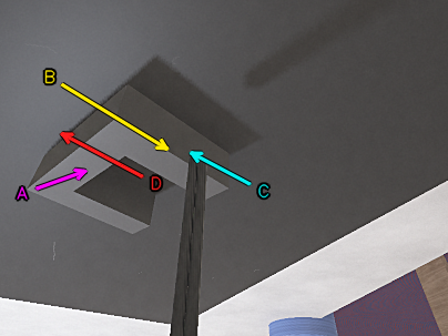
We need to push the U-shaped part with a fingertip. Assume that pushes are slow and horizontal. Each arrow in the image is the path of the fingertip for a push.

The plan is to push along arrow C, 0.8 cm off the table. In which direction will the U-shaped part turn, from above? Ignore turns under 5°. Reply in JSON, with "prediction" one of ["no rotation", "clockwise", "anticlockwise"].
{"prediction": "anticlockwise"}
